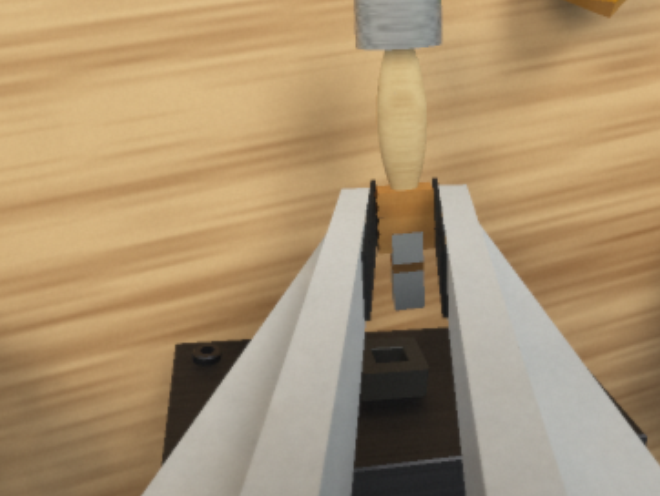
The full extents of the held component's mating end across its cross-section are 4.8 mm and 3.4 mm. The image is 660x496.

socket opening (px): (390, 354)
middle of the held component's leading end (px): (408, 303)
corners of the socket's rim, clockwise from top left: (371, 348), (402, 346), (408, 360), (377, 362)
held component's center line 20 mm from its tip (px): (404, 185)
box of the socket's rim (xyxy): [371, 346, 408, 362]
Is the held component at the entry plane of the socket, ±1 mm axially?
no
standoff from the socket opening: 13 mm
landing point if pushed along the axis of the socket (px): (401, 376)
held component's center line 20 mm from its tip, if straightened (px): (420, 182)
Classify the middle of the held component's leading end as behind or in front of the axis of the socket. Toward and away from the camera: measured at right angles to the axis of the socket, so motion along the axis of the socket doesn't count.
in front
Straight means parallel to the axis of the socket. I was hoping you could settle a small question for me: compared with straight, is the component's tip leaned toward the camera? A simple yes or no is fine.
No
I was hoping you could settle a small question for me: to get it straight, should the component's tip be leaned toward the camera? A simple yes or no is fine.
Yes
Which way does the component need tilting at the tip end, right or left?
Left
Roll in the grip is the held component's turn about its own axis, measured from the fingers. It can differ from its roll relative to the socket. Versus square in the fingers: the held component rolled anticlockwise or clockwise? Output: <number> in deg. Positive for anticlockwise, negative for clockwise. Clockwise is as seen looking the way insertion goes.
+8
